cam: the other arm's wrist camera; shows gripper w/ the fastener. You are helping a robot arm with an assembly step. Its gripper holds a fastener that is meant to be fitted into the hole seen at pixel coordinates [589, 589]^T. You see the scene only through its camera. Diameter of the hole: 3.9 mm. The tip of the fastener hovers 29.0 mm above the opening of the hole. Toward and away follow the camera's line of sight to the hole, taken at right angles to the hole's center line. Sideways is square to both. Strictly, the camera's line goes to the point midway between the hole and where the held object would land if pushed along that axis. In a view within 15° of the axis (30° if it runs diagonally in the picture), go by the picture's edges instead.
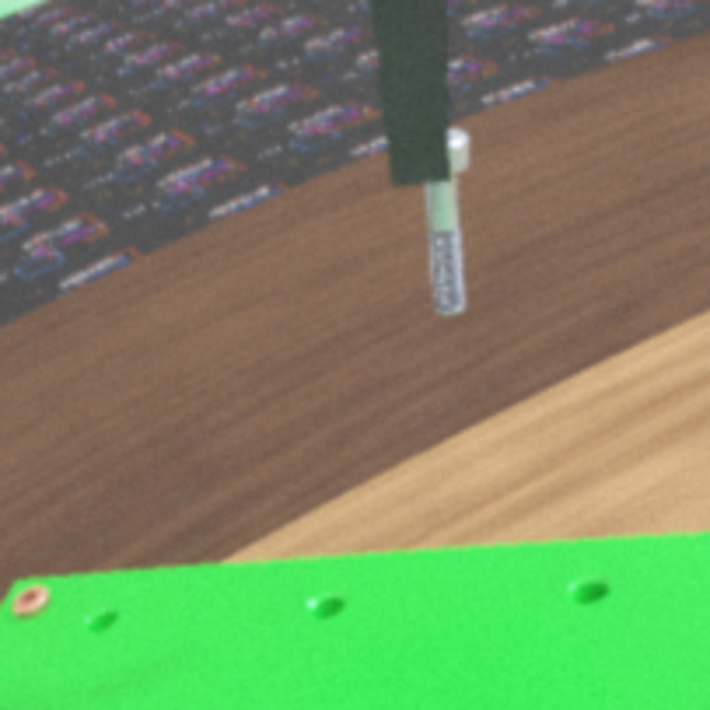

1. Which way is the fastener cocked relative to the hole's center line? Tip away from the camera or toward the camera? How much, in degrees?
toward, 2°
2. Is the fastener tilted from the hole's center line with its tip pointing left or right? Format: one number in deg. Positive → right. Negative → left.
-7
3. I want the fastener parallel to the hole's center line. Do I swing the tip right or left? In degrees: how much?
right, 7°
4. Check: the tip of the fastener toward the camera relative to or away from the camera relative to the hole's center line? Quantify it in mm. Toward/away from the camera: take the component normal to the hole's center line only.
away, 11.9 mm
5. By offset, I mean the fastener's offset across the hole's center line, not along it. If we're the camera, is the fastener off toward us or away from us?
away from us
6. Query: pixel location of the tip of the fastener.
[449, 308]
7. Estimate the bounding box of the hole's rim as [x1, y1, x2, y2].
[570, 577, 607, 601]
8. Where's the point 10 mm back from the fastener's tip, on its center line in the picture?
[442, 212]
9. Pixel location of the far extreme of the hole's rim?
[586, 578]
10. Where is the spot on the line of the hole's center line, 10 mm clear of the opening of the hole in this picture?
[571, 510]
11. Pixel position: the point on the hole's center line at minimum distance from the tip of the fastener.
[536, 343]
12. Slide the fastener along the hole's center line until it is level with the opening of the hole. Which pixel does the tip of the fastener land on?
[506, 542]
